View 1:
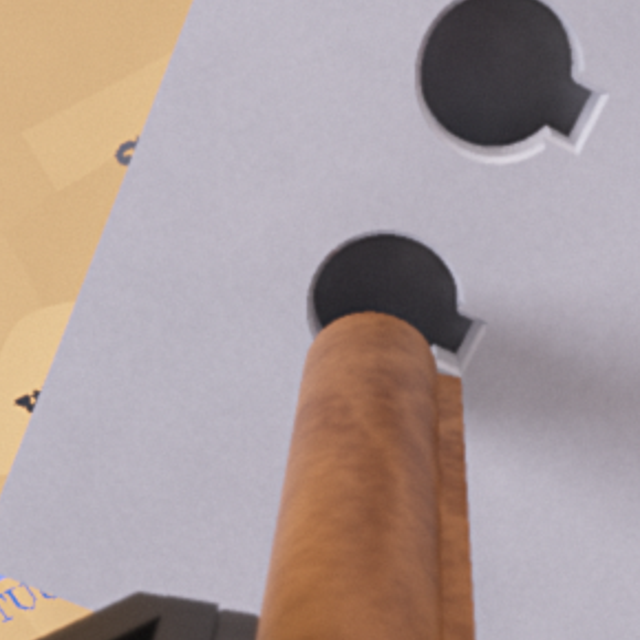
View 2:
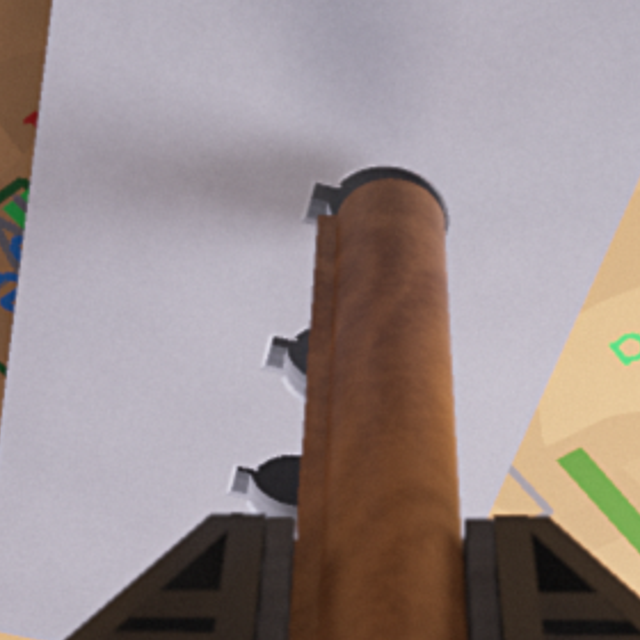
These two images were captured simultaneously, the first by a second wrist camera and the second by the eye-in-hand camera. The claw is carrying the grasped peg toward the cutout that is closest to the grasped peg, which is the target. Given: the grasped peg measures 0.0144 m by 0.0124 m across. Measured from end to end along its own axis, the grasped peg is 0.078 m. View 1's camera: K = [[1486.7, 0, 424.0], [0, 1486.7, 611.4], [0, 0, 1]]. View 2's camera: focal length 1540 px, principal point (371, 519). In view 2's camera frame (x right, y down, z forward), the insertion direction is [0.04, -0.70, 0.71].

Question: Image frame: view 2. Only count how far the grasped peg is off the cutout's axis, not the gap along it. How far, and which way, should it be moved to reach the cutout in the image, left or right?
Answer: 0.7 mm left
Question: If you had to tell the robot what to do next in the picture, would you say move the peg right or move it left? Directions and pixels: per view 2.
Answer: I'd say move it left.
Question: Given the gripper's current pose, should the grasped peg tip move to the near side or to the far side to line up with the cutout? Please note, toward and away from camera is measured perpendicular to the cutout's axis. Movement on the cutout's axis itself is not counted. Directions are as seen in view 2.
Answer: Far side
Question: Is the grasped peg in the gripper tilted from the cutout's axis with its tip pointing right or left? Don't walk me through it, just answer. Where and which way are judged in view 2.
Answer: Left
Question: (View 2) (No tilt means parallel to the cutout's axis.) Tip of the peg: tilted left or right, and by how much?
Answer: Left by 2°
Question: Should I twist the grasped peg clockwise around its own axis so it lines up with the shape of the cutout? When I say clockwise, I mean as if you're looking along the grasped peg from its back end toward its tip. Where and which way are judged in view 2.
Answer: Yes
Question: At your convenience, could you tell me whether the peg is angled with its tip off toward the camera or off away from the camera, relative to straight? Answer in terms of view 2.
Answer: Away
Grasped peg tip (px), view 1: (370, 373)
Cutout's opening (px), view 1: (386, 309)
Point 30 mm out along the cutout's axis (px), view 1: (393, 424)
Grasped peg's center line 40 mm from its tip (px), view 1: (353, 599)
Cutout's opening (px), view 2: (384, 220)
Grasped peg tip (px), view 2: (390, 224)
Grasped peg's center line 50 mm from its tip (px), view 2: (390, 510)
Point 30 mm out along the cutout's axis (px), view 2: (375, 381)
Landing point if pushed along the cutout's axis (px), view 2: (391, 190)
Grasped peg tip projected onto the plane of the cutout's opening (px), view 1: (370, 349)
